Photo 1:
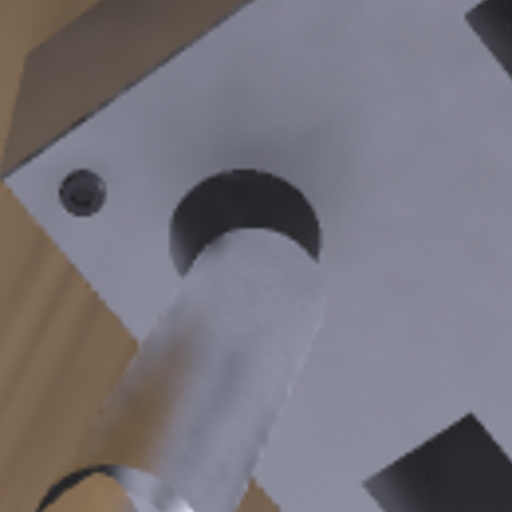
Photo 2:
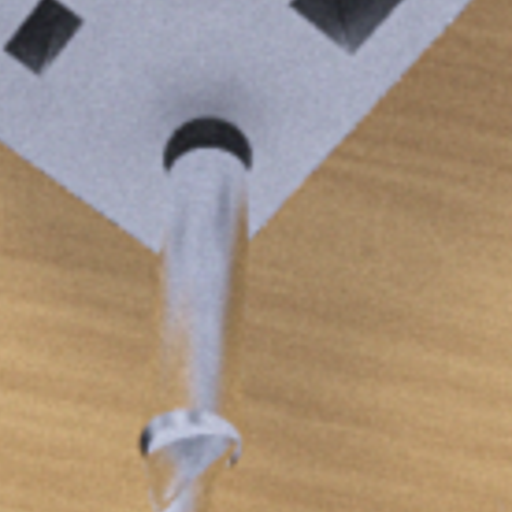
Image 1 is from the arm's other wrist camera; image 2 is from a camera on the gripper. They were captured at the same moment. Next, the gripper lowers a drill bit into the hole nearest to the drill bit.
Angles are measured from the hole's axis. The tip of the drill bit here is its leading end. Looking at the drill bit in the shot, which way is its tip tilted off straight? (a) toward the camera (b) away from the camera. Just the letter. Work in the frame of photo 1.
b
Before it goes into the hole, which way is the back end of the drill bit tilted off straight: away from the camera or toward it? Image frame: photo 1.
The back end is tilted 6° toward the camera.
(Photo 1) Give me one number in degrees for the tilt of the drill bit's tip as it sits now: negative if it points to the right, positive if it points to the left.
-10°
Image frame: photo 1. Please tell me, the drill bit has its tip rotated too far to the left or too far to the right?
Too far to the right.
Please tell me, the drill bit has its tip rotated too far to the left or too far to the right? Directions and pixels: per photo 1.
Too far to the right.
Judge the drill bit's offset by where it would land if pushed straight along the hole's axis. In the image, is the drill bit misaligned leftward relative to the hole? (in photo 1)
No
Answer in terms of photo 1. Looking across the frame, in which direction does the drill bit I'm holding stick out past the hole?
To the right.
